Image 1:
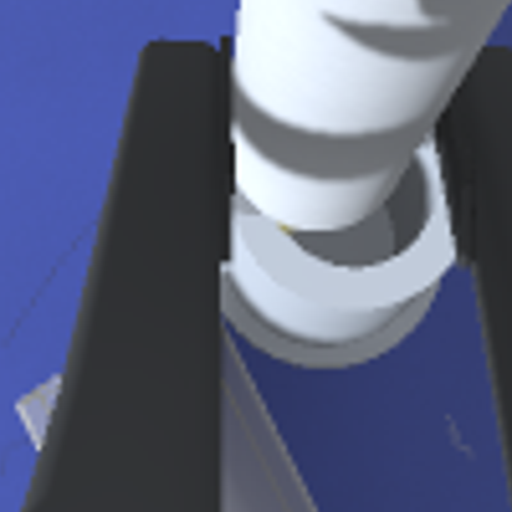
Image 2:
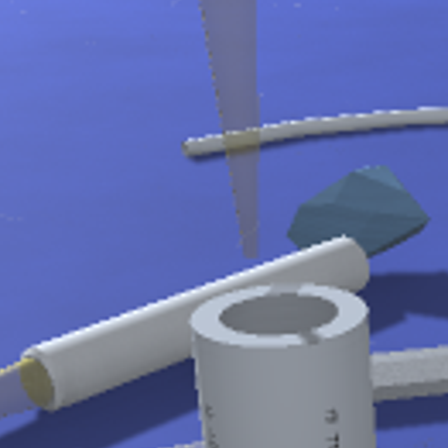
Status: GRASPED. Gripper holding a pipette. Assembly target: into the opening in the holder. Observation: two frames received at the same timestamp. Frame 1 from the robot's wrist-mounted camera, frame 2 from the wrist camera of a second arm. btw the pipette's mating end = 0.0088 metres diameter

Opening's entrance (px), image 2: [279, 313]
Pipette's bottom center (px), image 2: [251, 256]
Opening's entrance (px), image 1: [353, 181]
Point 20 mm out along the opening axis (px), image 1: [370, 147]
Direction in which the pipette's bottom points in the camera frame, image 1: [-0.01, 0.32, 0.95]
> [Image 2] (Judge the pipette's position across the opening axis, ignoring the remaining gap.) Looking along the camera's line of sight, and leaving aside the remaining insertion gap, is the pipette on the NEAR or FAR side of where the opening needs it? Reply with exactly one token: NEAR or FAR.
FAR
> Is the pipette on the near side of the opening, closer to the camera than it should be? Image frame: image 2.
No
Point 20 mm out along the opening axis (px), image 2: [266, 155]
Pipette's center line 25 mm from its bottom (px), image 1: [301, 183]
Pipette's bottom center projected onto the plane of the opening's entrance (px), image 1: [285, 230]
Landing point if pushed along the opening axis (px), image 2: [255, 297]
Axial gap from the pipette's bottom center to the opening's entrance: 5.4 mm
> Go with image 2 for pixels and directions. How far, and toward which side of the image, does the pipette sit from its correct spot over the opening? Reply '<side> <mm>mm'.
left 2.8mm
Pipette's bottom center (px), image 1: [287, 222]
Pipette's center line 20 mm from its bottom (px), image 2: [237, 98]
